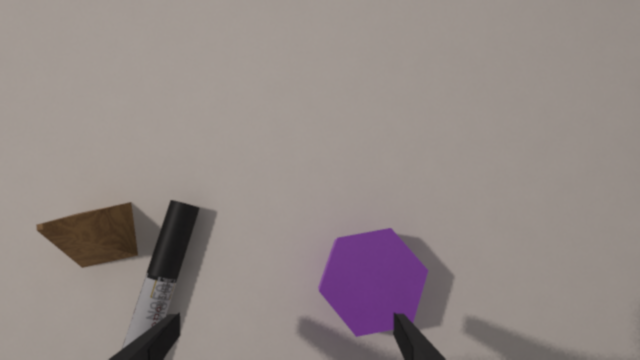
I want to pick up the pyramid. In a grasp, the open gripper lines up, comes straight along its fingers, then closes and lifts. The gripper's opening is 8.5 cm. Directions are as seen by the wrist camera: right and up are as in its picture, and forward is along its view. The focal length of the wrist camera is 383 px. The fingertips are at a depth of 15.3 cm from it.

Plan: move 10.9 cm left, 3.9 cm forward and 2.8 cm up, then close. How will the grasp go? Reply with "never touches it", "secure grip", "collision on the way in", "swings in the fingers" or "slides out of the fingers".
secure grip

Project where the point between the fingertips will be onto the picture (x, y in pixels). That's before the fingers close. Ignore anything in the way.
[76, 239]
